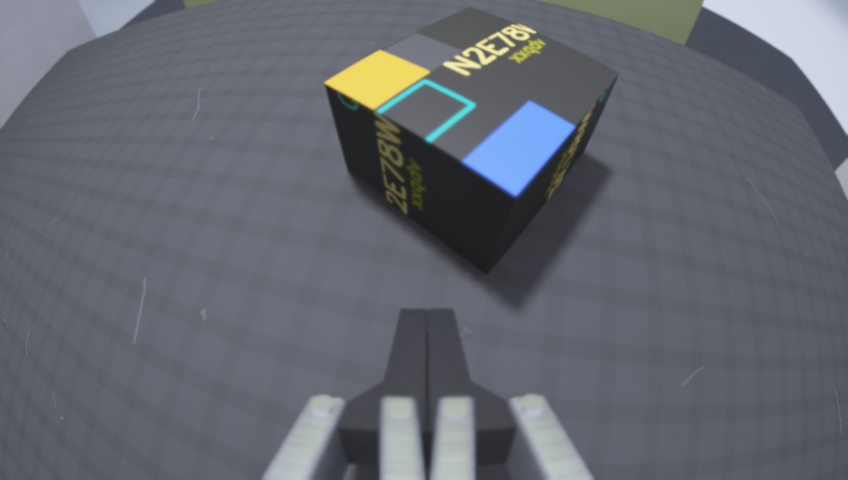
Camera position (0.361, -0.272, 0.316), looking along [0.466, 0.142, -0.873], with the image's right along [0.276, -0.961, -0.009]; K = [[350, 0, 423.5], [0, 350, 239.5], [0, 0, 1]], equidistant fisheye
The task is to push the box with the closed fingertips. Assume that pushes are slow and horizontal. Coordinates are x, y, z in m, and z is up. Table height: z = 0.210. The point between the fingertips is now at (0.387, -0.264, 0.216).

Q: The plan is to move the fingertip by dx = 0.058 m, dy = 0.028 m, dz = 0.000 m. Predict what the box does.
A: It slides, and turns clockwise by about 20° (seen from above).

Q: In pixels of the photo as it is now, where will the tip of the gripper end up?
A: (397, 161)
